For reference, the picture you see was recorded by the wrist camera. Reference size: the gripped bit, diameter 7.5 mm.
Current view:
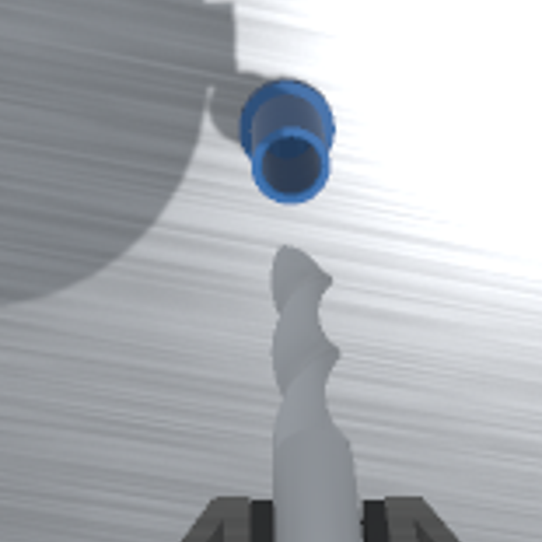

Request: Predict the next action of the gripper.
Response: Tilt the gripped bit's rear end 3° nearer to the camera, pivoting on its leading end. Then push it straight in.

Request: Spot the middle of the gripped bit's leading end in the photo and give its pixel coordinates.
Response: [301, 266]

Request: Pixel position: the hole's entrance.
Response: [291, 166]

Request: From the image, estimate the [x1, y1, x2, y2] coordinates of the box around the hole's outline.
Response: [261, 137, 320, 194]

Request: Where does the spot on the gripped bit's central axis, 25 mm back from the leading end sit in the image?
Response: [307, 362]

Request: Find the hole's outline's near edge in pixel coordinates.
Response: [287, 137]

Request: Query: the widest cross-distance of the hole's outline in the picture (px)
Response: 59

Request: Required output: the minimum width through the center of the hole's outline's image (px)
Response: 57

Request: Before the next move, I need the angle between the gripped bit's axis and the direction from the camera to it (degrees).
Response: 24

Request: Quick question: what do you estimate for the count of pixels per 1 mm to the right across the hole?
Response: 6.5

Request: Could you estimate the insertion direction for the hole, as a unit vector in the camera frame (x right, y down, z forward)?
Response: [-0.03, -0.45, 0.89]

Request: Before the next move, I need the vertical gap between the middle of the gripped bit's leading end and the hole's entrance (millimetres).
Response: 43

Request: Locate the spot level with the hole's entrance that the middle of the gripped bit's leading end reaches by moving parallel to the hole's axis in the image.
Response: [290, 166]
